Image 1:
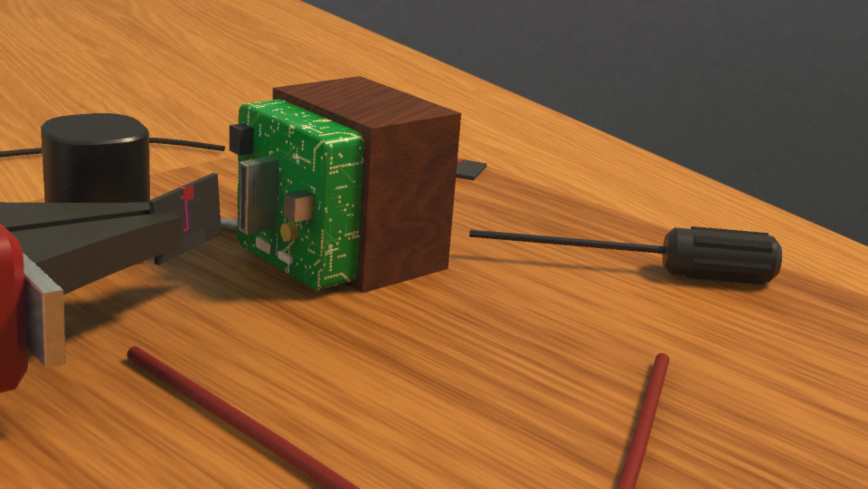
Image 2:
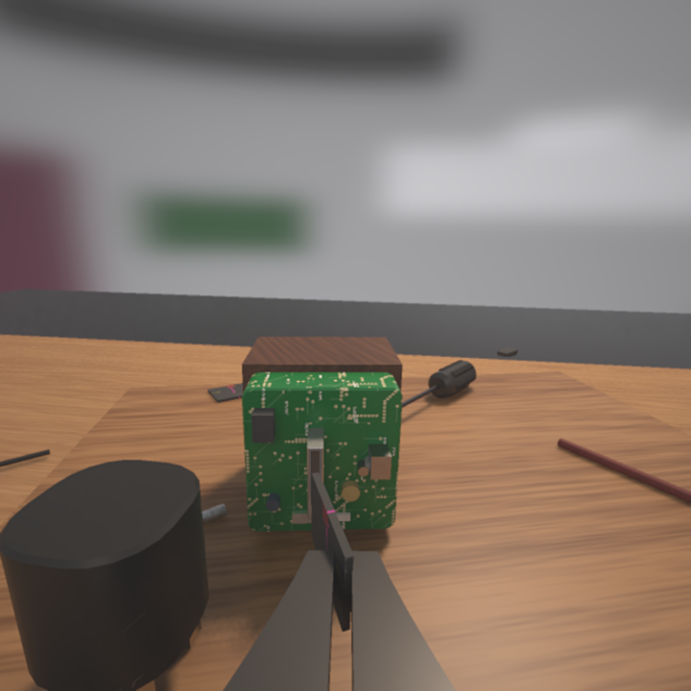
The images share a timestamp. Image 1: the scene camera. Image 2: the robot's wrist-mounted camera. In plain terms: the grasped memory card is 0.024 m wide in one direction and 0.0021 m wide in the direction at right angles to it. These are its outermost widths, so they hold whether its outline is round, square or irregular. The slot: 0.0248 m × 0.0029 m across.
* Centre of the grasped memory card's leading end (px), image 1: (217, 203)
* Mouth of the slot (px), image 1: (243, 198)
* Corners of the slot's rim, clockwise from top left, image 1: (241, 165), (245, 168), (244, 231), (240, 228)
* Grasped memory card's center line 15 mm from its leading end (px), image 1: (188, 217)
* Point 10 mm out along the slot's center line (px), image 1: (219, 203)
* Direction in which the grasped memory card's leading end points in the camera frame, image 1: [0.55, -0.34, 0.76]
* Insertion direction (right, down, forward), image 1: [0.75, -0.19, 0.64]
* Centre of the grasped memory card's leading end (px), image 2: (314, 505)
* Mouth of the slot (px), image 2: (315, 484)
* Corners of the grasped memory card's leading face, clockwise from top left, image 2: (311, 473), (318, 471), (317, 534), (311, 536)
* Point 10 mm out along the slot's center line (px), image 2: (314, 503)
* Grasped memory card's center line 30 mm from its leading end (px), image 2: (345, 588)
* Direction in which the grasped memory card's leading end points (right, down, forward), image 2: [-0.31, -0.33, 0.89]
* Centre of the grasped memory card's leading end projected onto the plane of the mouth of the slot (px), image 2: (315, 484)
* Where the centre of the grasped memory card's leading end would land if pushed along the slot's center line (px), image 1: (243, 198)

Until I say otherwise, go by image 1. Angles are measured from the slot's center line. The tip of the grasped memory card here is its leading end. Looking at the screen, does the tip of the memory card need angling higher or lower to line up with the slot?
Lower

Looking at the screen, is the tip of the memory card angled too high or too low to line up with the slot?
Too high

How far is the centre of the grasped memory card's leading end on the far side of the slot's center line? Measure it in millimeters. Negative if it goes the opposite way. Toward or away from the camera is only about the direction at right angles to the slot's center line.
0.0

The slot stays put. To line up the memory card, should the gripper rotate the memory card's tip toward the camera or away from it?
Rotate the tip 12° toward the camera.
